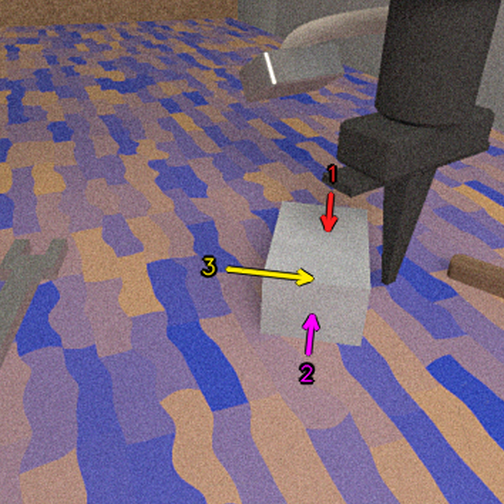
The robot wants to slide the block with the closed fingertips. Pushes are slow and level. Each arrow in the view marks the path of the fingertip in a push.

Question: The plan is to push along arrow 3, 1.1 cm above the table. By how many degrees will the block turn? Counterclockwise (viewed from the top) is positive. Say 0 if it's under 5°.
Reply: 0

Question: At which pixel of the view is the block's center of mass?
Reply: (317, 266)
